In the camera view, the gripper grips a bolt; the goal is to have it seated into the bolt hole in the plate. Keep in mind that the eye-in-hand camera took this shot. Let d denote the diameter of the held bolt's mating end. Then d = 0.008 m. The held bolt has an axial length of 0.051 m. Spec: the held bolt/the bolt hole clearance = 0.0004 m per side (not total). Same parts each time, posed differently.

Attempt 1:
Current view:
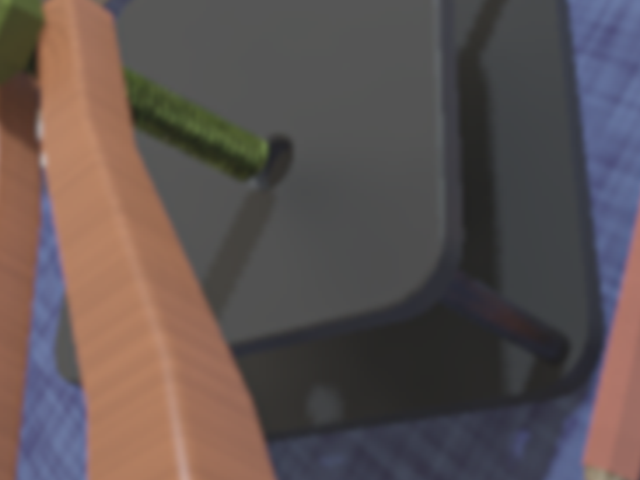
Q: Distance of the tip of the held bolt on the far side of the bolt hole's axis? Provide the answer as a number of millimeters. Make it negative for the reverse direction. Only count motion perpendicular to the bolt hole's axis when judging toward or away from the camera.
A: -2.1
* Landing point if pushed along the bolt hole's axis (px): [273, 173]

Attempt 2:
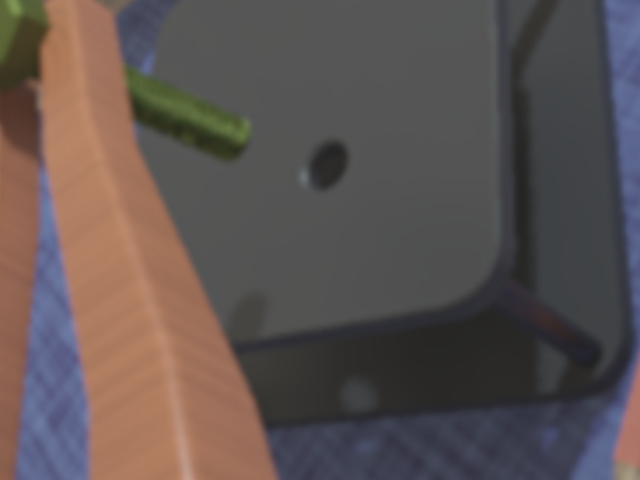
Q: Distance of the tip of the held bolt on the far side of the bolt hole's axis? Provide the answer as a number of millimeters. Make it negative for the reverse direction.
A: -1.5
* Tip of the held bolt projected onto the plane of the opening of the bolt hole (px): [313, 193]

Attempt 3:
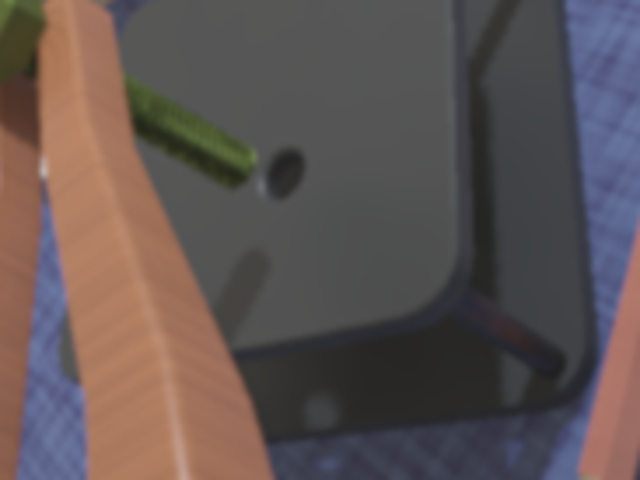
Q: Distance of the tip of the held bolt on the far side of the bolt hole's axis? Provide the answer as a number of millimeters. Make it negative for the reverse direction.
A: -4.5
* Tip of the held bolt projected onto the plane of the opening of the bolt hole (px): [287, 199]

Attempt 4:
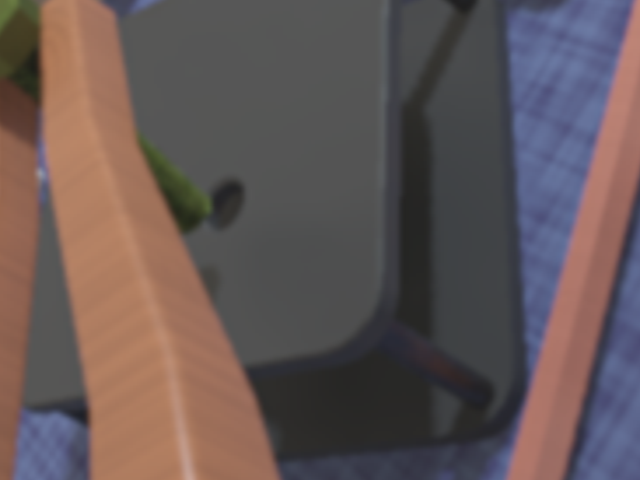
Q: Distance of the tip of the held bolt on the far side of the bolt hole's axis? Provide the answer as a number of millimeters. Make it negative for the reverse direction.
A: -5.8
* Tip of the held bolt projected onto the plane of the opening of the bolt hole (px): [228, 238]

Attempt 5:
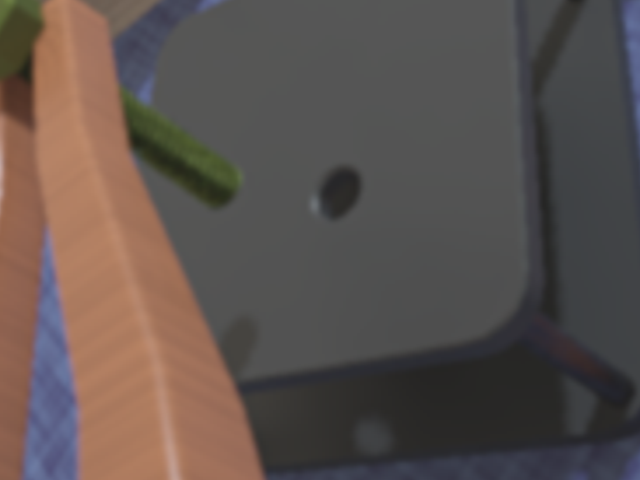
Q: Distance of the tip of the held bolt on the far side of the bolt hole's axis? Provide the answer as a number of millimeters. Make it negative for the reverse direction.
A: 2.7
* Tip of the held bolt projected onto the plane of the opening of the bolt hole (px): [294, 235]

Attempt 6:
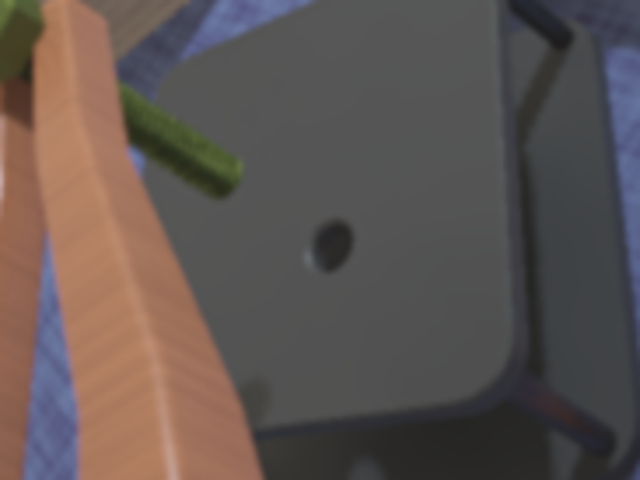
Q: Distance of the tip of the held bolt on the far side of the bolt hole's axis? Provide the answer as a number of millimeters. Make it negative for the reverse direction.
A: 0.0
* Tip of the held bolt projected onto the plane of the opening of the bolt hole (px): [329, 246]

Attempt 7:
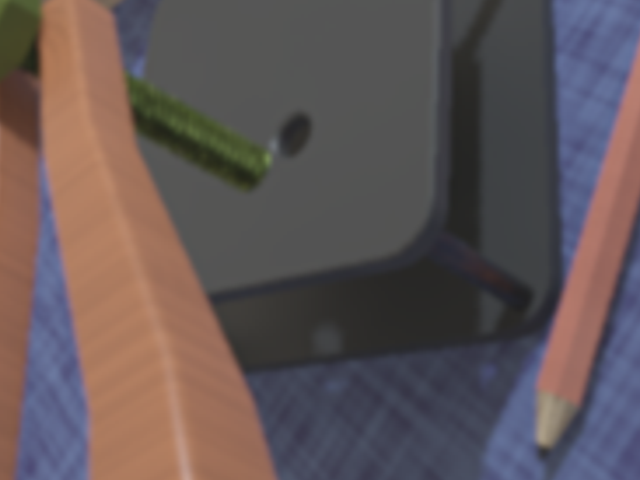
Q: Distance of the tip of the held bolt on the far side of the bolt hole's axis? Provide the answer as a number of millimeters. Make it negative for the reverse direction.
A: -32.5
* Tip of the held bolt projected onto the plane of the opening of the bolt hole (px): [373, 243]

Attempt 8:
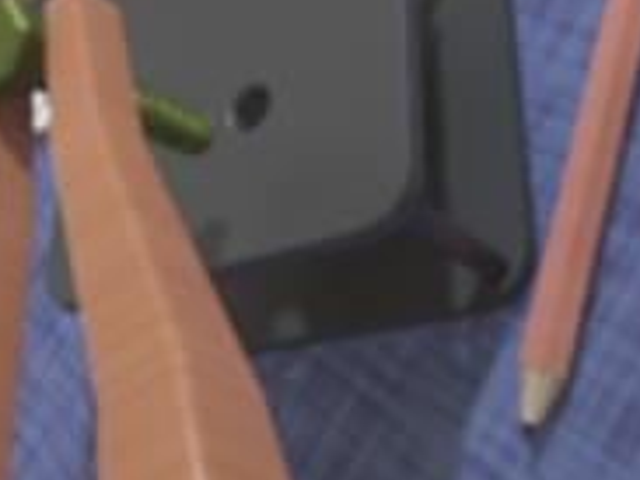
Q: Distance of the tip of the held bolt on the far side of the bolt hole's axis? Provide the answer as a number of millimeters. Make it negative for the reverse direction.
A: -7.0
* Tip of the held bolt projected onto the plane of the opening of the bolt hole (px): [244, 164]
